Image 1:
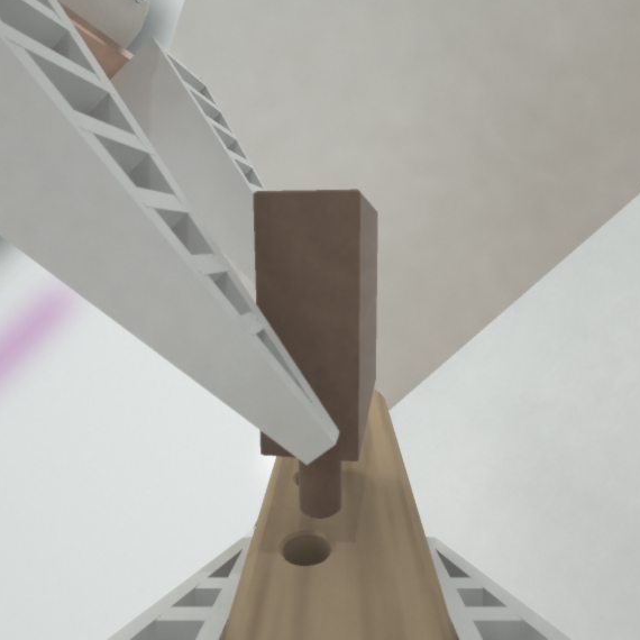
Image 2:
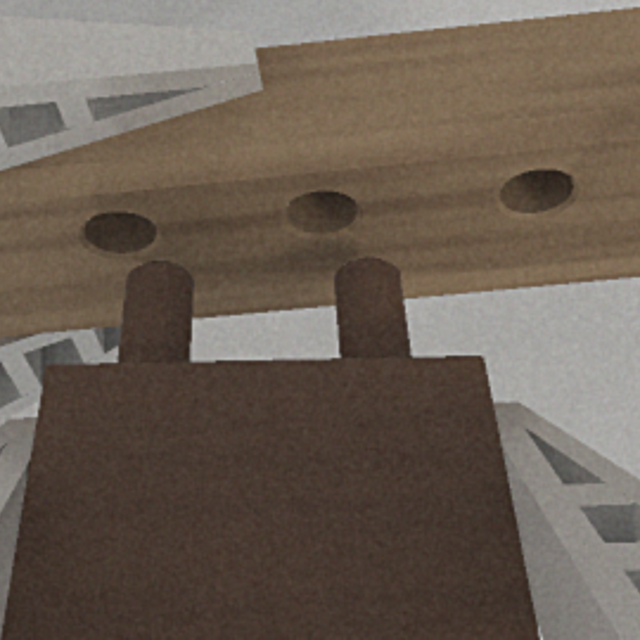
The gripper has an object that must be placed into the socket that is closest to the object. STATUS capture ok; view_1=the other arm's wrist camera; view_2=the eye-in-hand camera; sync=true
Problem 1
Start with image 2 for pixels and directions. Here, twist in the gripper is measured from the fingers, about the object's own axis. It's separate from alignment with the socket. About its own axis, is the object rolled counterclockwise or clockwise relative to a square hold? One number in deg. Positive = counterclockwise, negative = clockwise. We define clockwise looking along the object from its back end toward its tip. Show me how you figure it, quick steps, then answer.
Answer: Across its tip, its midline runs from (127, 277) to (398, 272)
Square in the fingers, that would run from (127, 279) to (398, 271)
So it's rolled about 1° clockwise
So: -1
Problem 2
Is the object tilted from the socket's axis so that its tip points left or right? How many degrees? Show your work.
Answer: Tip at (263, 275)
30 mm back along its center line: (269, 574)
If it were straight, that would be at (269, 574)
The difference has a component of 0.0 px right
At about 11.23 px/mm, that's 0.0 / 11.23 = 0.0 mm
Its back end leans asin(0.0 / 30) = 0° that way
So: 0°
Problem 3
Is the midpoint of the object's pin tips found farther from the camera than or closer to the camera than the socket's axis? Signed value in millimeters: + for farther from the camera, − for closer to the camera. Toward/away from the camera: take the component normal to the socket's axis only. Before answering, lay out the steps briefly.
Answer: Image 2: tip at (263, 275), socket at (220, 226)
Image 1: tip at (330, 475), socket at (310, 507)
Let g be the gap along the axis, d the offset away from image 2's camera, and s the offset to the right in image 2
s ≈ 5.0 mm
In image 2 it looks 5.3 mm out along the axis: 0.82 g + 0.57 d - 0.02 s = 5.3
In image 1 it looks 4.1 mm across the axis (right is positive): 0.98 d + 0.21 s = 4.1
Solving: g = 4.4 mm, d = 3.1 mm
So: 3.1
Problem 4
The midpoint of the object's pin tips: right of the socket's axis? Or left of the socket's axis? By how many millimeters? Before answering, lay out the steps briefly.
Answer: Tip at (263, 275), socket at (220, 226)
Gap along the axis ≈ 4.3 mm
Pushed straight in, it lands at (263, 242)
Its miss has a component of 43.1 px right
Scale that way ≈ 8.69 px/mm
Offset = 43.1 / 8.69 = 5.0 mm
So: Right, 5.0 mm
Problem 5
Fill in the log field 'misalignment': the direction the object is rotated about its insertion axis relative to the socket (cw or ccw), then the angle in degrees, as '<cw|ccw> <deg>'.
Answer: cw 8
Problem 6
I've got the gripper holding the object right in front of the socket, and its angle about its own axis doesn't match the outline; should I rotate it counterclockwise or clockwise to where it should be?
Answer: Rotate it 8° counterclockwise.
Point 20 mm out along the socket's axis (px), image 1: (309, 409)
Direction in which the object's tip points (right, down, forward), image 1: [0.00, 0.99, 0.16]
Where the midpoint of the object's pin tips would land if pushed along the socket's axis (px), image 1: (330, 495)
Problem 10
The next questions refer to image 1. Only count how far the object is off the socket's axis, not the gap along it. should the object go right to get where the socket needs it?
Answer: no
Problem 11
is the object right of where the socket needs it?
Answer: yes
